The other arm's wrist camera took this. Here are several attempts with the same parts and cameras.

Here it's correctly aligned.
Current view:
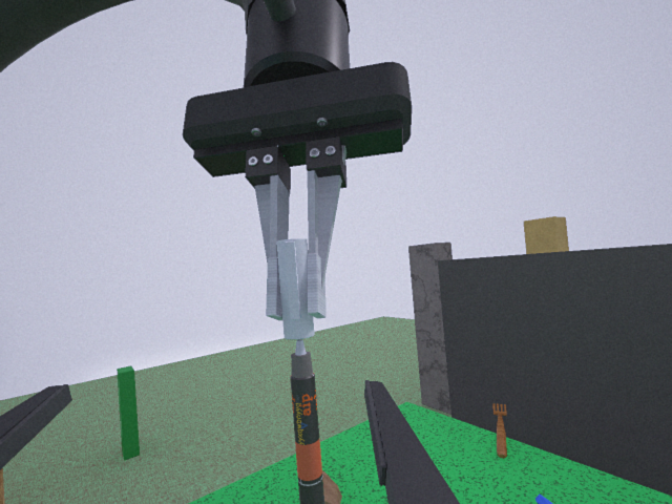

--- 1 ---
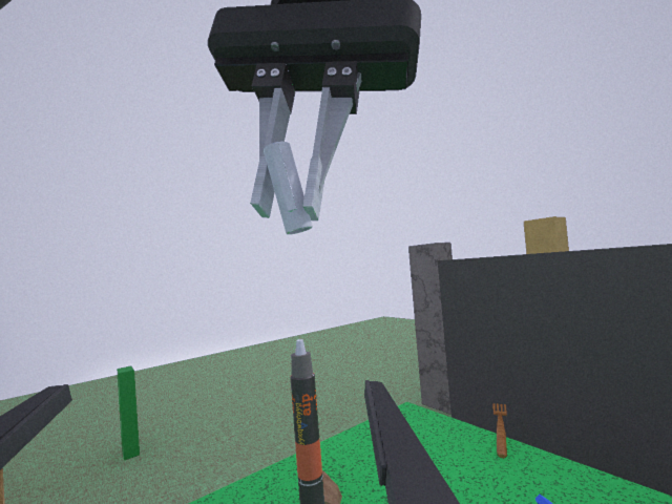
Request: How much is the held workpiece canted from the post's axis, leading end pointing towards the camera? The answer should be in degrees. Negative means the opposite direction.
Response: +3
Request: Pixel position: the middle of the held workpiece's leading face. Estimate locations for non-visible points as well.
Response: (299, 230)
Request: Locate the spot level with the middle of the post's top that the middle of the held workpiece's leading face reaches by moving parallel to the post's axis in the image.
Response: (307, 333)

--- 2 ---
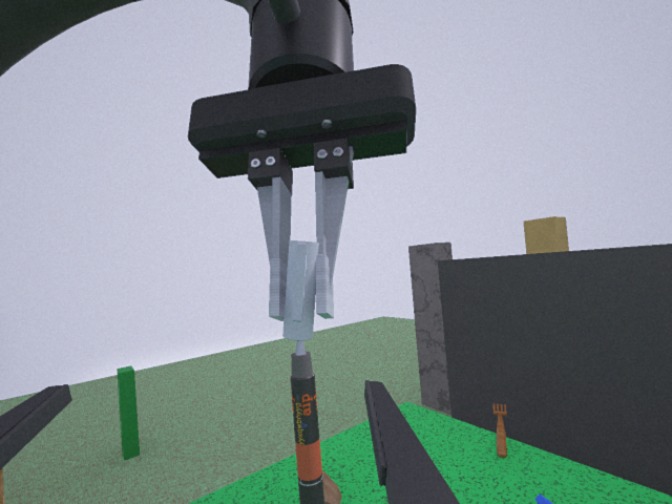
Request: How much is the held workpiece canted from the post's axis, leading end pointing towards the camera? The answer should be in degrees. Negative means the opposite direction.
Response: -3
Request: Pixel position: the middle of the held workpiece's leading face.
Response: (297, 336)
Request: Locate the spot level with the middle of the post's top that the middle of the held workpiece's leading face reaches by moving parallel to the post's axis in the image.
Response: (297, 339)

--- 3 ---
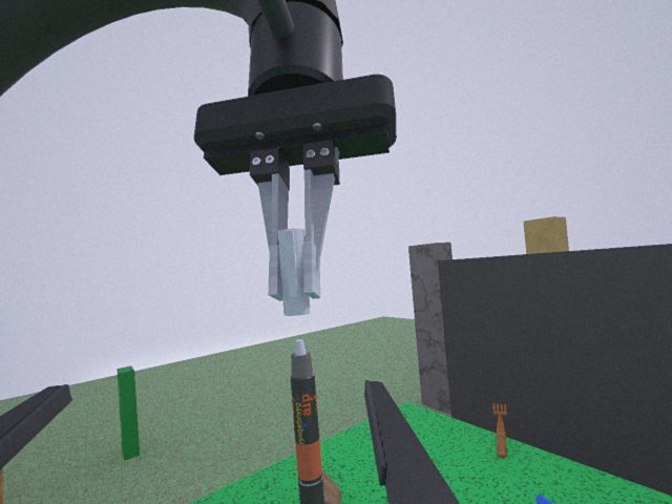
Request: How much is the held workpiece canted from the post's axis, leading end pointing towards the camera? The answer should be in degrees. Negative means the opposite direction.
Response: +2
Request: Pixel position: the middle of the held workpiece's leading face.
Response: (297, 314)
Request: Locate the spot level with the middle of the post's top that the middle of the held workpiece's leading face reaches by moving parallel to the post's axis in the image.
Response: (298, 331)
